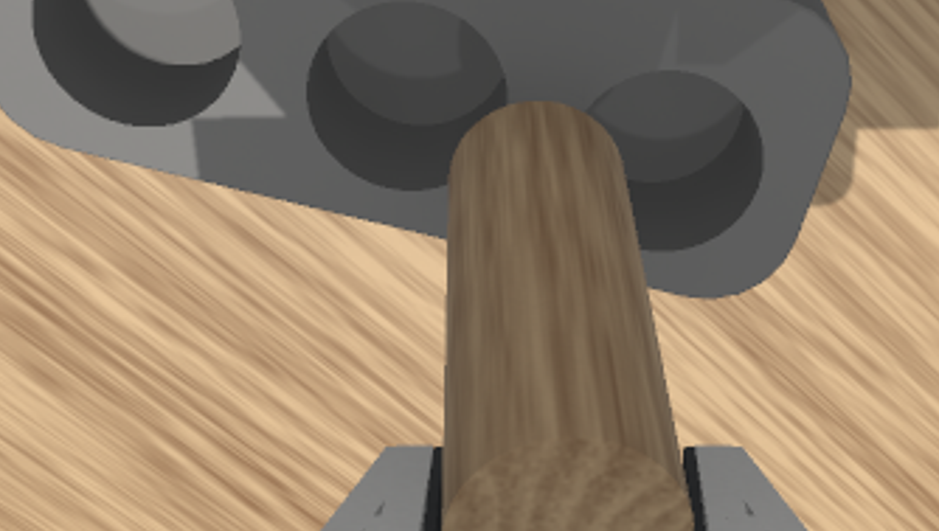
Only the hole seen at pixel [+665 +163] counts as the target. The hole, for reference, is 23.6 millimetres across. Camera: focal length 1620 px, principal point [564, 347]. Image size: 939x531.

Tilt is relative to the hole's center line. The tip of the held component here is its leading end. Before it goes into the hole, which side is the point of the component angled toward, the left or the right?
It's angled toward the left.
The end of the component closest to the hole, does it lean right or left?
It leans left.
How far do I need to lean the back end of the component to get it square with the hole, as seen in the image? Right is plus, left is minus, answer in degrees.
-2°
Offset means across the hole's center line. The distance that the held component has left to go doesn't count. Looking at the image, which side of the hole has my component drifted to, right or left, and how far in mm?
Left, 15.4 mm
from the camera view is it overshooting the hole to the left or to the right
to the left
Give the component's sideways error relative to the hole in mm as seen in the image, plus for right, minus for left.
-15.4 mm
